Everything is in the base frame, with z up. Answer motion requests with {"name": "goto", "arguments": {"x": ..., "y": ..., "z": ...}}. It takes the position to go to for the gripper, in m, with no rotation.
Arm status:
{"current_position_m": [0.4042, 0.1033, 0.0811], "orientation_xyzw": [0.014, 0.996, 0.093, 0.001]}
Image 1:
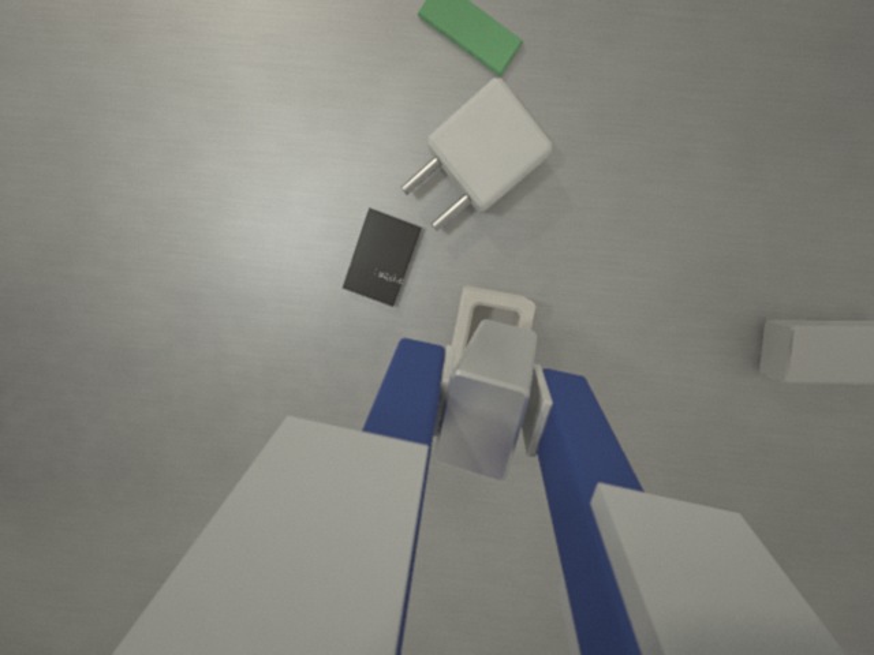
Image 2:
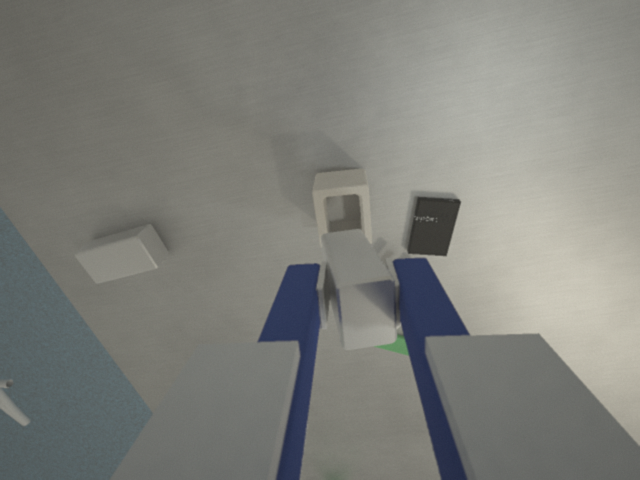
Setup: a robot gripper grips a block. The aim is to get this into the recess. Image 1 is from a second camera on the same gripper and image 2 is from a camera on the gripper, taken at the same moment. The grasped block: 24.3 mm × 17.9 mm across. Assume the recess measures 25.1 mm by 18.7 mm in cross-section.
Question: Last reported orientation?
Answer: [0.014, 0.996, 0.093, 0.001]
